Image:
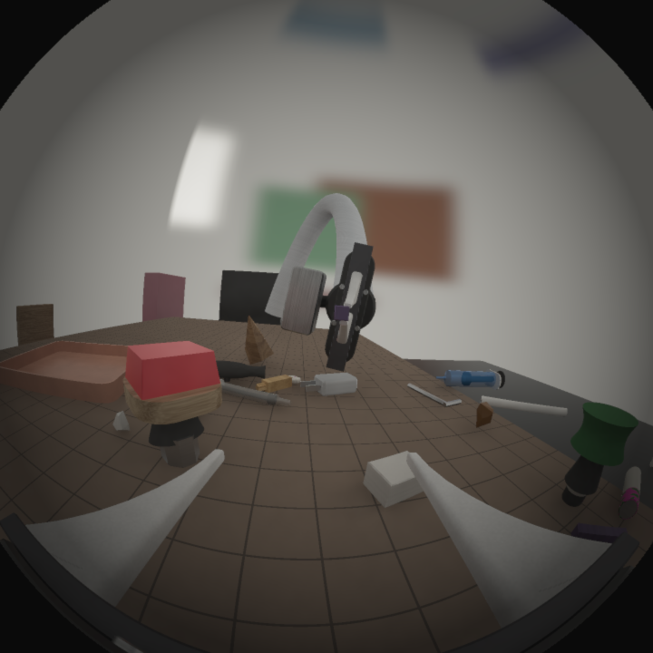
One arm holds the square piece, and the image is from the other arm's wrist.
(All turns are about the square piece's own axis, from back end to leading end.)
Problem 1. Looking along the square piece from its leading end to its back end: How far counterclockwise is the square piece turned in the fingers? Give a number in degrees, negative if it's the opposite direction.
9
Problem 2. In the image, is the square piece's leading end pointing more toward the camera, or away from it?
Toward
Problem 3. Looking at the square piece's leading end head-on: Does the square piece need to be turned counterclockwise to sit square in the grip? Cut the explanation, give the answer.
No
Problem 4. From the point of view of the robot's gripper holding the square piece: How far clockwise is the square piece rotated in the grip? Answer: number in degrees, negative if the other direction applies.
9
